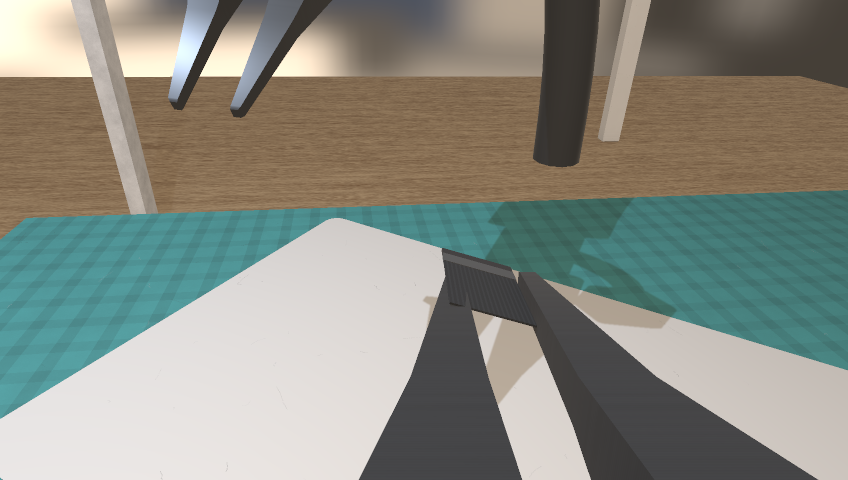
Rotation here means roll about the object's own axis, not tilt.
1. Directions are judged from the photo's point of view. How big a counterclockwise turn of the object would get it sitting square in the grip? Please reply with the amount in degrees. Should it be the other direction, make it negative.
16.7
